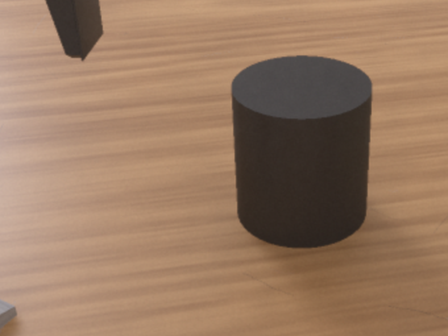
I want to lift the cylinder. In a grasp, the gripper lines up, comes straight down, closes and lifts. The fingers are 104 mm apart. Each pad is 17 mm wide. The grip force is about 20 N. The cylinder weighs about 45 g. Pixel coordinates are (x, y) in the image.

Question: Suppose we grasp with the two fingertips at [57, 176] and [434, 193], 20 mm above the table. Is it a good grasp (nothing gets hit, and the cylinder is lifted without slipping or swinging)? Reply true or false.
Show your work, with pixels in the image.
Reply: Way in: clear.
The fingers overlap it by 22 mm from their tips.
They only catch its edge, so the first finger pushes it aside.
Answer: false
